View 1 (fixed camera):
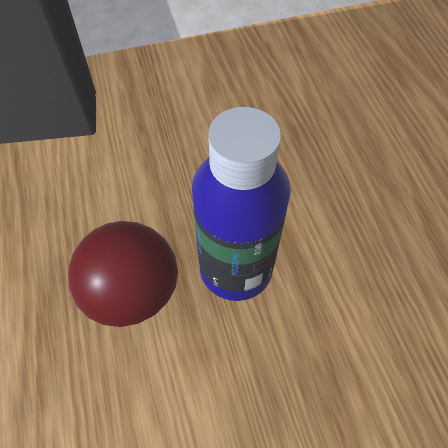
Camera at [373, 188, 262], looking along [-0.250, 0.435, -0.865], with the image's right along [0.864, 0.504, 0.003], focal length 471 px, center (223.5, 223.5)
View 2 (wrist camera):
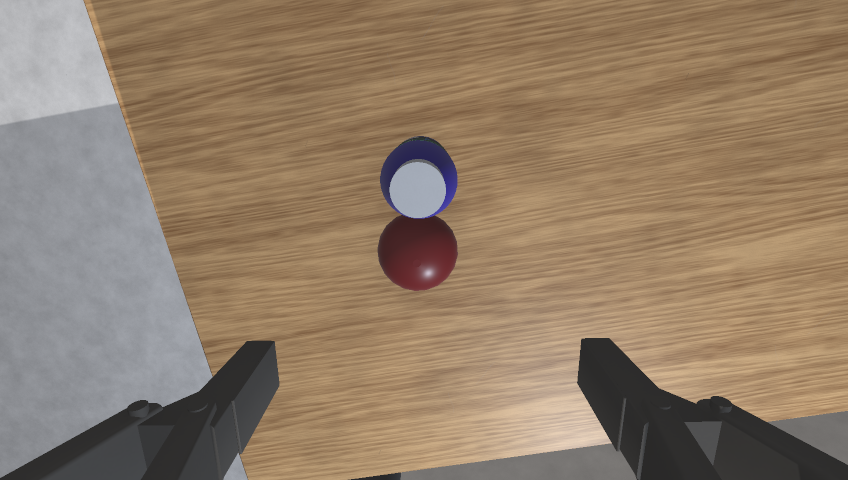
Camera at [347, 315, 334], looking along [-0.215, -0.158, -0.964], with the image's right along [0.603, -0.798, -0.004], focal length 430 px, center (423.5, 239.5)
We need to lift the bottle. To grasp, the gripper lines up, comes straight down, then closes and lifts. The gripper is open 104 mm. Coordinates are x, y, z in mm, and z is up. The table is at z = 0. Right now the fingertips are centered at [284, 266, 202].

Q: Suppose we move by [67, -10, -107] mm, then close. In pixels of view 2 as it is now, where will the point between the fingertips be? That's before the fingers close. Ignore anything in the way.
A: [514, 182]

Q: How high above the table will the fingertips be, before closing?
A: 95 mm

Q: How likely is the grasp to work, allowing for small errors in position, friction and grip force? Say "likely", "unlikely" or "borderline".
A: unlikely
